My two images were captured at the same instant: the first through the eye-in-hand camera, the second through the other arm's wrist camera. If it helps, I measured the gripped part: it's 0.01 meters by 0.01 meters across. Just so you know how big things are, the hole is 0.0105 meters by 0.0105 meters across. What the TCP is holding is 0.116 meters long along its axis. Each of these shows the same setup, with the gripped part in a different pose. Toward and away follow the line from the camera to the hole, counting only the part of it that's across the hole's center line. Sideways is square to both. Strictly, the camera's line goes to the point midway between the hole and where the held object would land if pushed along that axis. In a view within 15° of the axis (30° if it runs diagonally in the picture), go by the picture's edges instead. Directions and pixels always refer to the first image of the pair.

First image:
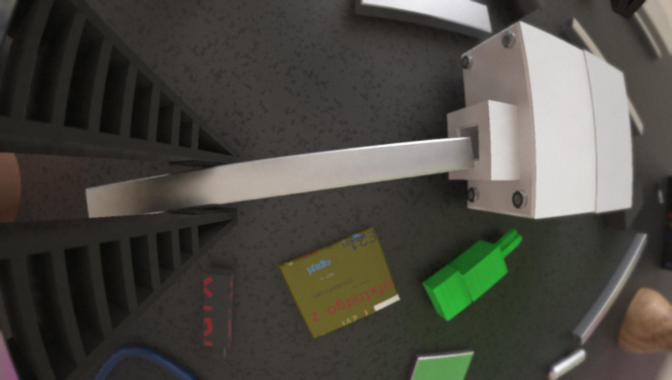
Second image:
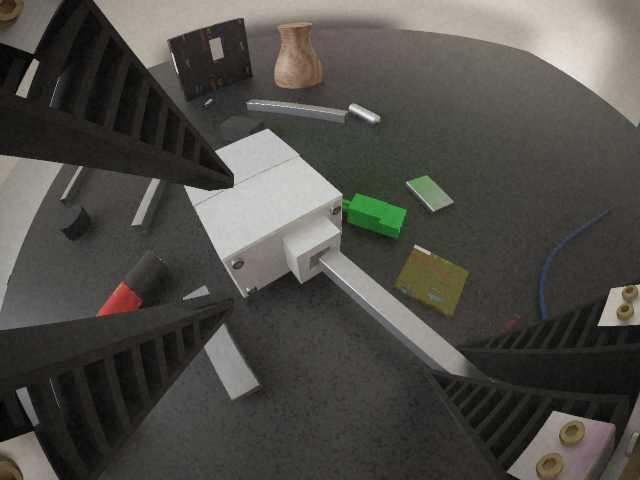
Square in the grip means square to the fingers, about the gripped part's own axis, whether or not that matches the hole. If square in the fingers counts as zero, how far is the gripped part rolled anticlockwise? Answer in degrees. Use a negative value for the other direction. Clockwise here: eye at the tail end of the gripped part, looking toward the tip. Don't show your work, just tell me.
0
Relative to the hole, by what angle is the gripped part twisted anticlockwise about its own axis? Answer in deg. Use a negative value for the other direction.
+2

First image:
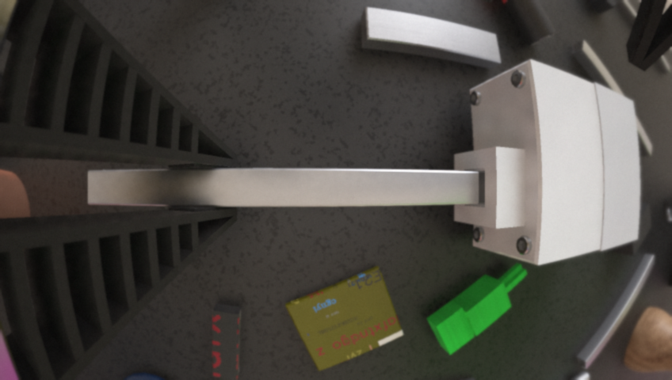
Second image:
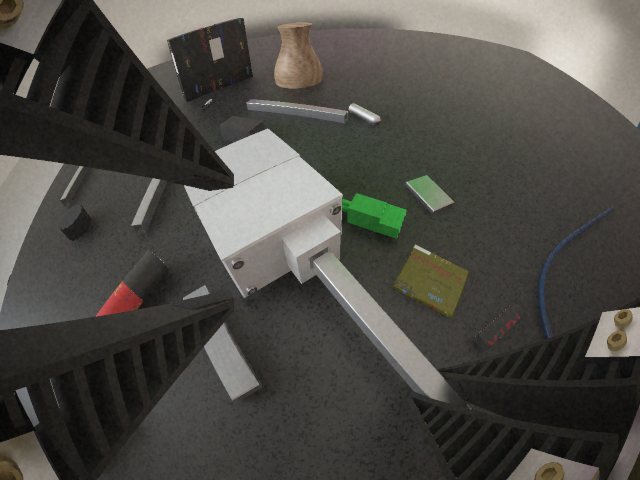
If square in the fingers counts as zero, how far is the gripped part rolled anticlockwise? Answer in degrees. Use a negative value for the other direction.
0
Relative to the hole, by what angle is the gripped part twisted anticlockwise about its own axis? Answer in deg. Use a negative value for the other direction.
0
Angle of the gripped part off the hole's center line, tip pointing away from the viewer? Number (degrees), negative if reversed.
0

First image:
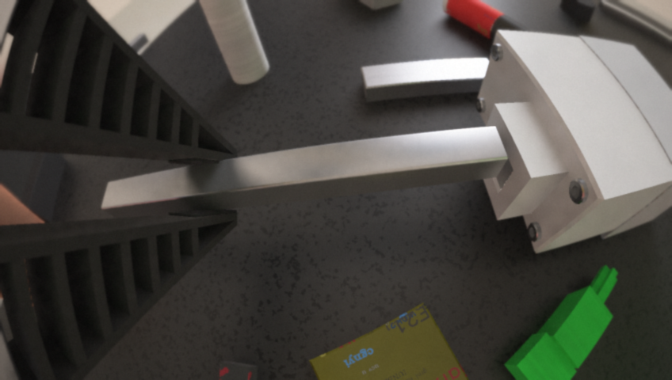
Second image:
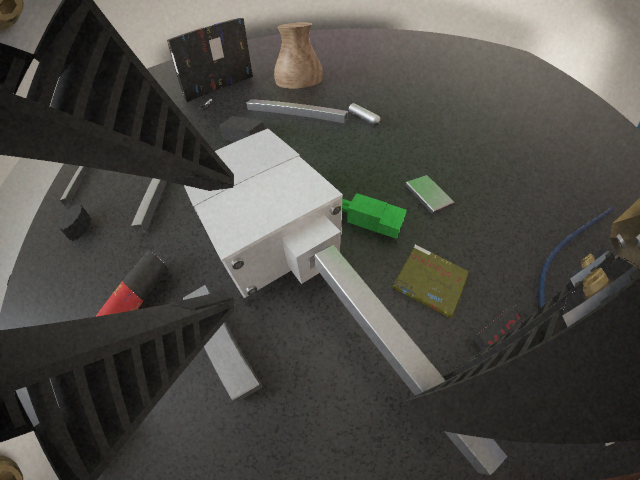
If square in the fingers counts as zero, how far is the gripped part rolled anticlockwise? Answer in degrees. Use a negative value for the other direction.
+27
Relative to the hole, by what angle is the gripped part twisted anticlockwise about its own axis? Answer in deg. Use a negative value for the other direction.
-2
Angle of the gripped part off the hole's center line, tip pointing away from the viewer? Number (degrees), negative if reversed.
-2

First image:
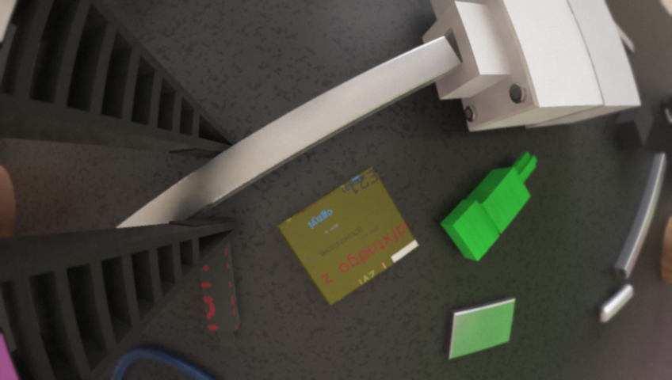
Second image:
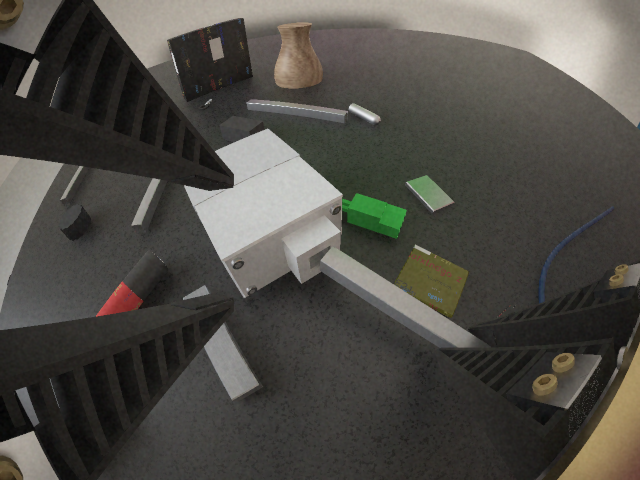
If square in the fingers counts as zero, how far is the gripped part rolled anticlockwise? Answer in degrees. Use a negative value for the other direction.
-2
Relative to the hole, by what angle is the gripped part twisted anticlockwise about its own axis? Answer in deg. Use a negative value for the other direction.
-2

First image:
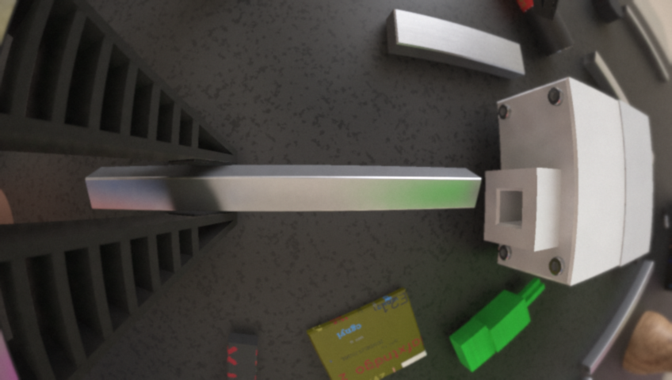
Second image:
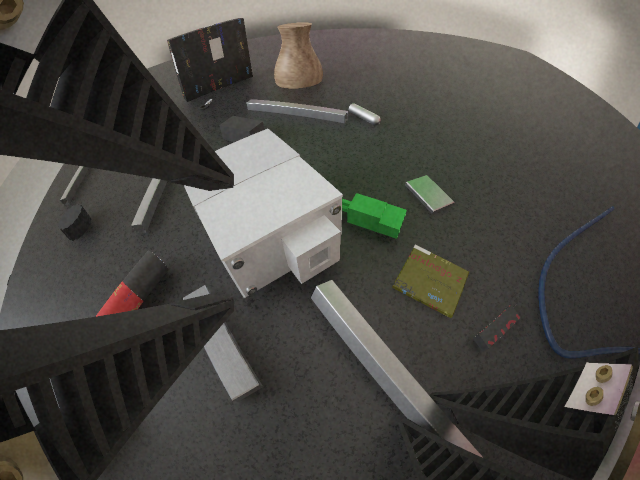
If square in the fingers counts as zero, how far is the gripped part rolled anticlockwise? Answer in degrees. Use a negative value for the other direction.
-22
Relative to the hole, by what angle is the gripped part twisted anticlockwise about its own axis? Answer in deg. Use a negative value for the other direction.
-22
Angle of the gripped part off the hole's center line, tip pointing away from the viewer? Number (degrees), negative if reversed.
-3
